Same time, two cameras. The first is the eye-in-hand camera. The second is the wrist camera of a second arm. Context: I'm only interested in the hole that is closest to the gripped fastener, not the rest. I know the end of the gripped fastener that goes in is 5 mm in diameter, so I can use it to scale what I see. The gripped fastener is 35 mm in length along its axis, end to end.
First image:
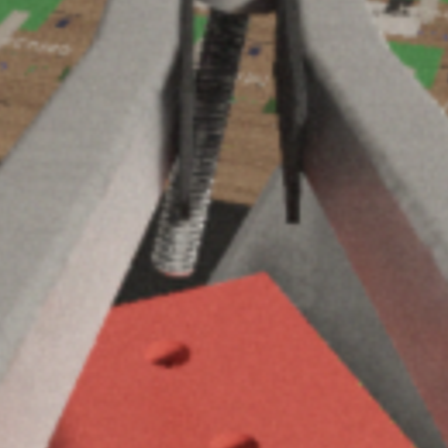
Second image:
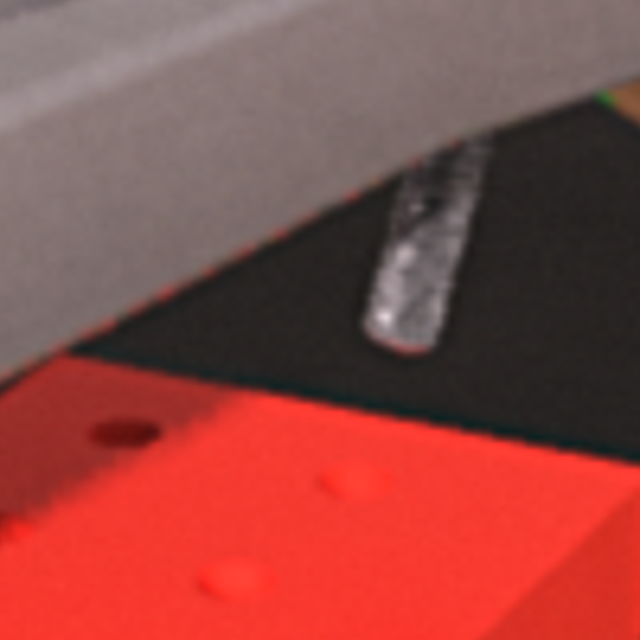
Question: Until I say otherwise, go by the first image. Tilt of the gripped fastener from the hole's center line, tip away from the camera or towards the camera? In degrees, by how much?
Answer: 8° towards

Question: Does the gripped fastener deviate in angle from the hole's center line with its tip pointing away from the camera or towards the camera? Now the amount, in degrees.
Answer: 8° towards

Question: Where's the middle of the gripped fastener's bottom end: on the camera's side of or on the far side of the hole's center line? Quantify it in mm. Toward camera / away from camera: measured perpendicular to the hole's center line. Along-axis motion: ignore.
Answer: 3.6 mm to the far side

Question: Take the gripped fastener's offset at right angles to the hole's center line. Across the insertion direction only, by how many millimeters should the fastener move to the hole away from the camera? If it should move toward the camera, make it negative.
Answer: -3.6 mm

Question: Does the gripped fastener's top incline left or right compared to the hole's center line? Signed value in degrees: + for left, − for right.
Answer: -11

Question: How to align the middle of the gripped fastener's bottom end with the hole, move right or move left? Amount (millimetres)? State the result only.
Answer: 0.1 mm left

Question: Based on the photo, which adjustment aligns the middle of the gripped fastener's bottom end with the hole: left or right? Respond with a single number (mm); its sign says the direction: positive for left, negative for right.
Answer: 0.1
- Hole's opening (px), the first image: (168, 353)
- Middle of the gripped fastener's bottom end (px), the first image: (171, 265)
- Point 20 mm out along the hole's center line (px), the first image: (171, 206)
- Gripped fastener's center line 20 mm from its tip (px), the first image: (209, 103)
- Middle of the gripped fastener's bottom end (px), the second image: (399, 334)
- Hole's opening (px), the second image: (355, 481)
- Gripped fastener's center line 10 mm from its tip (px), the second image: (436, 199)
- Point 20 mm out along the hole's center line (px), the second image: (359, 201)
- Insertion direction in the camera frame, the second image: [0.02, 0.89, 0.46]
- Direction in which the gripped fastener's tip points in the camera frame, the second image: [-0.20, 0.84, 0.51]
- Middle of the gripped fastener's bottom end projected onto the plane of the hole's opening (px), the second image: (396, 468)
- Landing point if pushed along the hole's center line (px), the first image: (170, 334)
